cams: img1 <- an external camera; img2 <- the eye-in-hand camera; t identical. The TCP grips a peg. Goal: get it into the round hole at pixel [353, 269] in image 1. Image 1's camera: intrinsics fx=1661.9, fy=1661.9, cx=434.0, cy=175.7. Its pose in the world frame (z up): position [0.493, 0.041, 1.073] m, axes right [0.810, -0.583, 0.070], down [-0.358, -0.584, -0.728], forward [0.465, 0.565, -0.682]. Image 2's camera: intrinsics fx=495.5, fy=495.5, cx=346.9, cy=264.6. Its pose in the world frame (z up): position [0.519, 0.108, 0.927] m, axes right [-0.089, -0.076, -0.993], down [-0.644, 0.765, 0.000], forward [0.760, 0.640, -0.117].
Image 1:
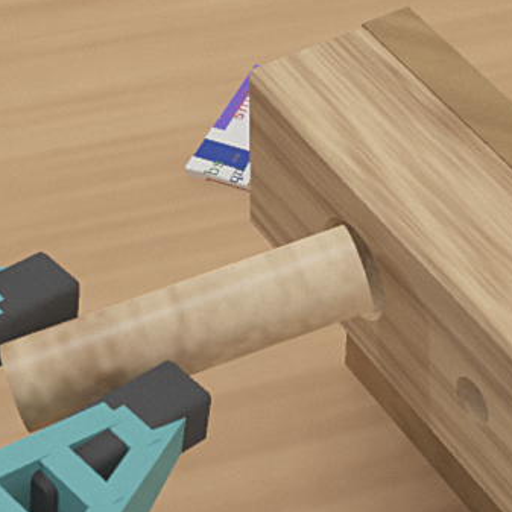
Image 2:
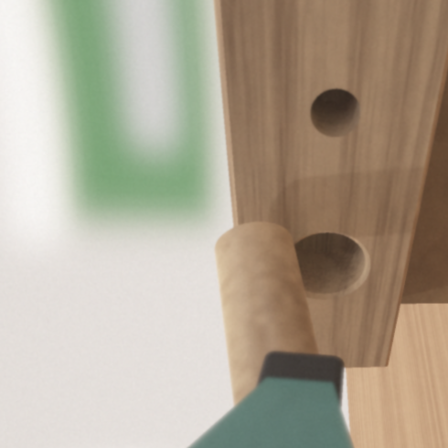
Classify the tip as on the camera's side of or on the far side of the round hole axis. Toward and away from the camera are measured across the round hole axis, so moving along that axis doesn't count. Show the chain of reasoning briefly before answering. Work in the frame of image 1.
Image 1: tip at [357, 267], round hole at [353, 269]
Image 2: tip at [254, 247], round hole at [325, 267]
Let g be the gap along the axis, d the offset away from image 1's camera, and s the offset downward in image 1
s ≈ 0.0 mm
In image 1 it looks -0.5 mm out along the axis: 0.91 g + 0.4 d = -0.5
In image 2 it looks -9.5 mm across the axis (right is positive): 0.72 d + 0.7 s = -9.5
Solving: g = 5.3 mm, d = -13.2 mm
Answer: camera's side

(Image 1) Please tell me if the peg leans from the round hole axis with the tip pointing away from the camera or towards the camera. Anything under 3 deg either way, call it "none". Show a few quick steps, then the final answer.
If it were straight, the peg would be seen about 66° from end-on
It's seen about 83° from end-on
Its tail end leans 83 - 66 = 17° away from the camera, so its tip points towards the camera
Answer: towards
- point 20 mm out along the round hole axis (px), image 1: [215, 332]
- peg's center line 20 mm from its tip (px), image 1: [195, 325]
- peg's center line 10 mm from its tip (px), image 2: [265, 309]
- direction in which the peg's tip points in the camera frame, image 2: [-0.24, -0.81, 0.54]
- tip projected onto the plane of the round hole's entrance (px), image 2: [256, 224]
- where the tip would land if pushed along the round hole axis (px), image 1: [394, 250]

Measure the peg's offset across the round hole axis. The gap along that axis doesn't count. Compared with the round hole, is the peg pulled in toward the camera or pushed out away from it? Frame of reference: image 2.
Pulled in

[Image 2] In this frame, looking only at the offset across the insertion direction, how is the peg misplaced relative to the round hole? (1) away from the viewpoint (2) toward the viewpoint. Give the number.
2

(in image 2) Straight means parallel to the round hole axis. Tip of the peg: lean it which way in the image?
Right

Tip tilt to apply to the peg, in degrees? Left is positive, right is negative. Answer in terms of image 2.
-10°
